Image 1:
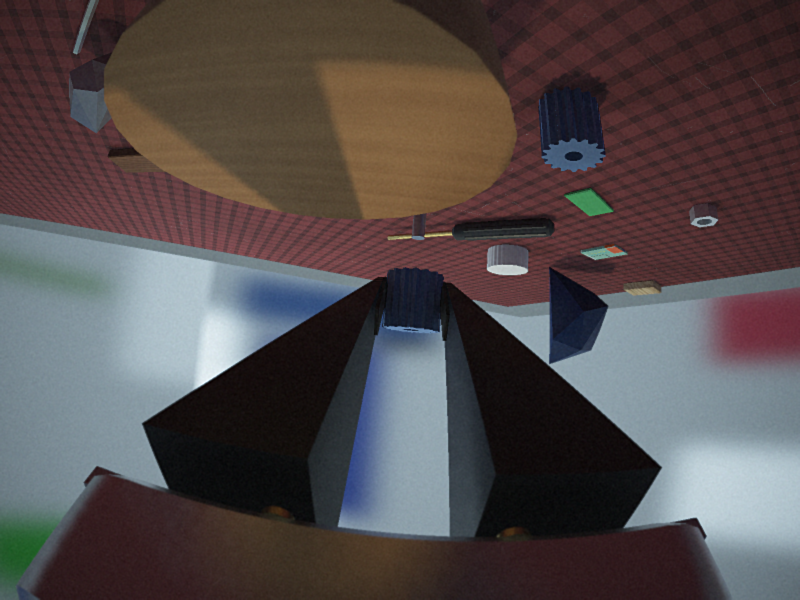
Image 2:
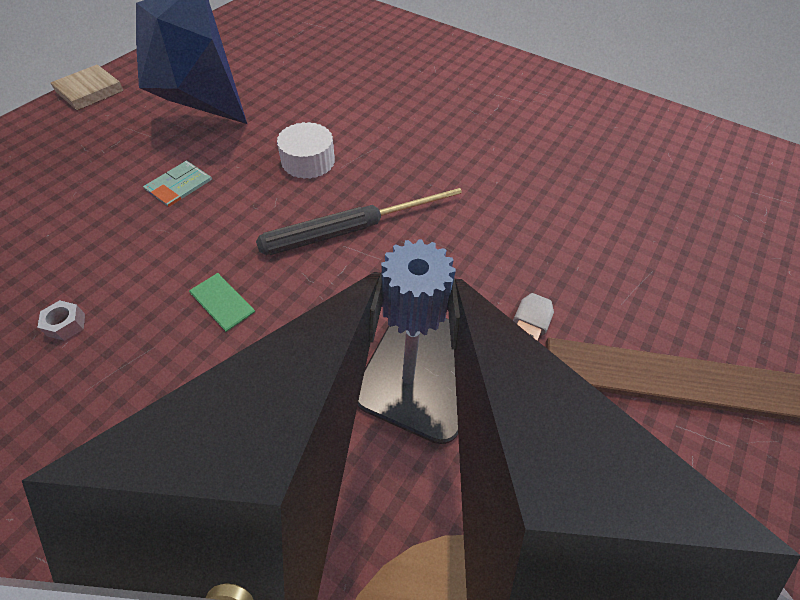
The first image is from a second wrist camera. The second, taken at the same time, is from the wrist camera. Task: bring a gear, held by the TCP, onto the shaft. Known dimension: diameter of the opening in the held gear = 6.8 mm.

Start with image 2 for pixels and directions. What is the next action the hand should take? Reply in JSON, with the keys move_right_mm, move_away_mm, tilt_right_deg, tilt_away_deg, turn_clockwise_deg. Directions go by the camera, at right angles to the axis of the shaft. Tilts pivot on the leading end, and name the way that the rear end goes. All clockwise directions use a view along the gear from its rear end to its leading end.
{"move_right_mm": 0.4, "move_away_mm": 0.4, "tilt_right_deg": 0, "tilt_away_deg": 0, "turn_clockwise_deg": 0}
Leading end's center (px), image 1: (415, 274)
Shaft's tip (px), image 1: (418, 237)
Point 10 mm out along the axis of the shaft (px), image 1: (416, 260)
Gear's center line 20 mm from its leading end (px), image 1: (411, 322)
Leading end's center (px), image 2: (414, 308)
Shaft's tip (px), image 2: (413, 330)
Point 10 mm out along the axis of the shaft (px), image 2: (414, 316)
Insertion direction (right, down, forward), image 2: [-0.03, 0.58, 0.82]
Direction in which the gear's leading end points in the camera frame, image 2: [-0.03, 0.58, 0.82]
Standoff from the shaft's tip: 16.2 mm
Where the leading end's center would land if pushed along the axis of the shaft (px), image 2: (412, 331)
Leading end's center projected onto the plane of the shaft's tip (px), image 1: (418, 237)

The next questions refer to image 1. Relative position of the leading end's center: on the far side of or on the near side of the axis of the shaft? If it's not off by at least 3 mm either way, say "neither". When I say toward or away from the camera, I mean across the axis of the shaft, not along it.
neither
